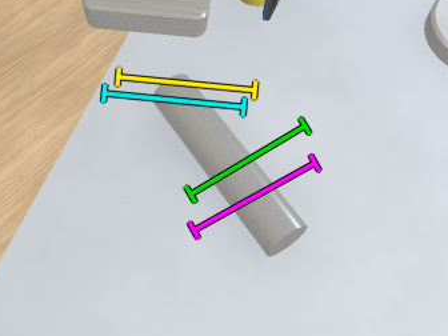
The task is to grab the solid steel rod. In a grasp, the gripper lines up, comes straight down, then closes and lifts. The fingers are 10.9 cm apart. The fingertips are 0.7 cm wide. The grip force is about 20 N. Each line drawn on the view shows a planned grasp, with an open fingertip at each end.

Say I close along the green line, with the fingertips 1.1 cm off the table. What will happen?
It's held firmly, and lifts cleanly.
